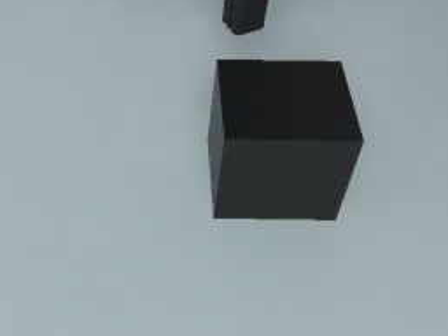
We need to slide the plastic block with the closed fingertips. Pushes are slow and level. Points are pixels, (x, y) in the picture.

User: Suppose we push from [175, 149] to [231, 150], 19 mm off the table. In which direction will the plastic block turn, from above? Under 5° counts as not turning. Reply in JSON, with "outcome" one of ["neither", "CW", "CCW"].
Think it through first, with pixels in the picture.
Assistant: In the picture, it goes mostly right.
The center of mass is at [276, 140]. Projected to the push's height, it's at [274, 150].
The push's line passes through the center of mass.
Pushing right, through the center of mass, slides it with almost no turn.
Answer: {"outcome": "neither"}
